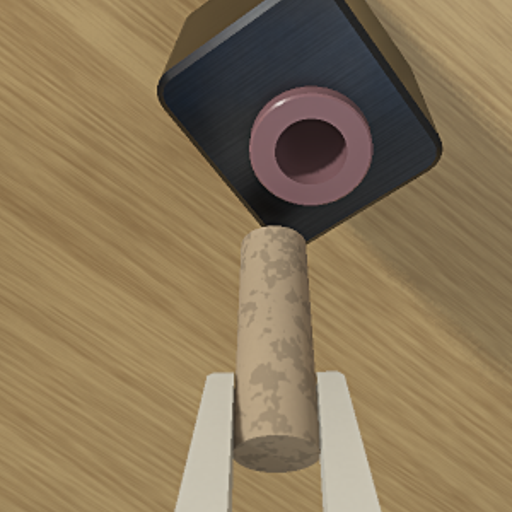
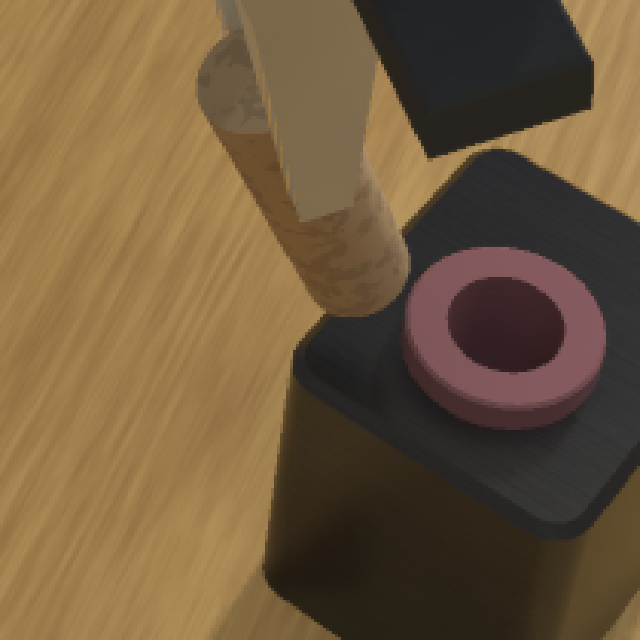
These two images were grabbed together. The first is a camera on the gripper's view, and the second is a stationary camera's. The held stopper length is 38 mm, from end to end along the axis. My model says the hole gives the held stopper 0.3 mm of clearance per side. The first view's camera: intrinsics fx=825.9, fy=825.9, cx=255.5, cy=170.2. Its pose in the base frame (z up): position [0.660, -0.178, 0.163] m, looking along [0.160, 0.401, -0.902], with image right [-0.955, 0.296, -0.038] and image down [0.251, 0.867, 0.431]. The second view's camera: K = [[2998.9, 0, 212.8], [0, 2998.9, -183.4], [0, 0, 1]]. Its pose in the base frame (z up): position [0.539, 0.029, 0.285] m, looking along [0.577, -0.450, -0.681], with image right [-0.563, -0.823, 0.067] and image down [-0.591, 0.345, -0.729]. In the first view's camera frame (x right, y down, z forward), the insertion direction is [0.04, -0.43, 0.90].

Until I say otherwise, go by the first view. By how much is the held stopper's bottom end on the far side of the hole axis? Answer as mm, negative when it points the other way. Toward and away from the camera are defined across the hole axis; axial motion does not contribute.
15.1
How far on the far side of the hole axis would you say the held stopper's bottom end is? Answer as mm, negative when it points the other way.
15.1
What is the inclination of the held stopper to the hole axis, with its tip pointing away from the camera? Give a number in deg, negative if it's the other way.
-22
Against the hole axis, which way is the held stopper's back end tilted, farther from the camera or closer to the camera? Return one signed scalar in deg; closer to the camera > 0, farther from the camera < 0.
-22
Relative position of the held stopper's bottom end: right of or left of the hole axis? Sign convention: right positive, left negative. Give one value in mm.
-6.6
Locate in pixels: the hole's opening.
[310, 152]
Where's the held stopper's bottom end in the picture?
[273, 246]
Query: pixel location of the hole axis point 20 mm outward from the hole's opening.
[313, 206]
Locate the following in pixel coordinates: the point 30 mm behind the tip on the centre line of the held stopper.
[275, 405]
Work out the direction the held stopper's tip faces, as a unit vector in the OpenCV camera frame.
[0.00, -0.73, 0.68]
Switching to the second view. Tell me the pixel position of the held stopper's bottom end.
[357, 268]
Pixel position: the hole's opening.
[506, 324]
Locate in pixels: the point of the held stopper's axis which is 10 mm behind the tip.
[333, 221]
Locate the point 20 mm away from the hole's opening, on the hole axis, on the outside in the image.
[532, 202]
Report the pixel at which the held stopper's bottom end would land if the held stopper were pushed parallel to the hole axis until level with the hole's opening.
[351, 306]
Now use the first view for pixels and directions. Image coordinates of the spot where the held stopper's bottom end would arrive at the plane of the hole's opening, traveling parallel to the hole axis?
[274, 228]
